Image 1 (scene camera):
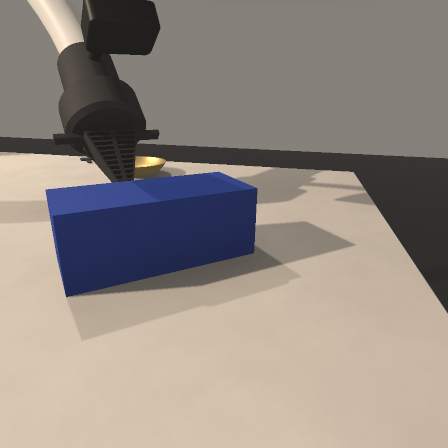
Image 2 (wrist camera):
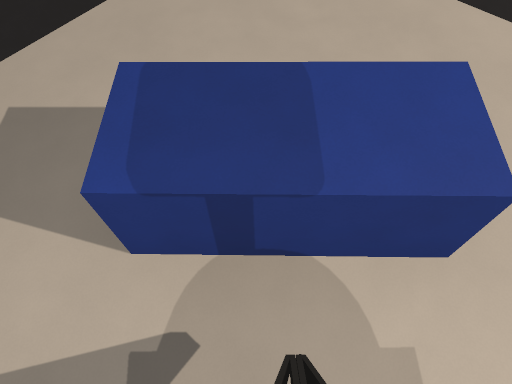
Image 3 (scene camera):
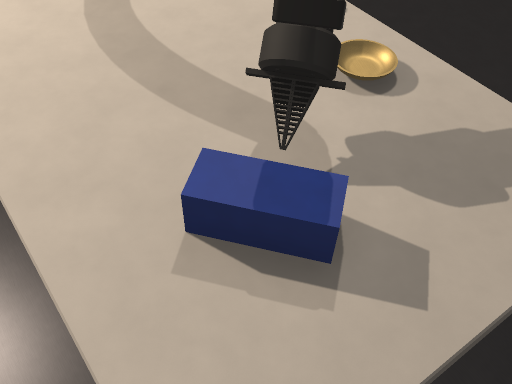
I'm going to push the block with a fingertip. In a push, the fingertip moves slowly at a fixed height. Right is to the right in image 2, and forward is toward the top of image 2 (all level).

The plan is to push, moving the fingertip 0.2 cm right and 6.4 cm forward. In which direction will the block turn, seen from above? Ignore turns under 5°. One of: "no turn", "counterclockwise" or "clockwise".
no turn
